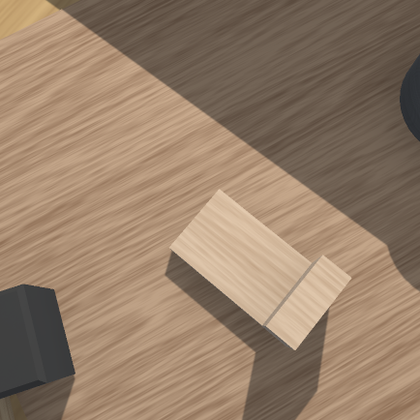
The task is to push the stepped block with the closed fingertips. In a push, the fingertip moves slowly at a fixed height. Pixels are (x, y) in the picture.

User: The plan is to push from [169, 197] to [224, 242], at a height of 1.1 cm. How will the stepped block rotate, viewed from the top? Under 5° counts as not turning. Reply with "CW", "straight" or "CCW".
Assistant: straight
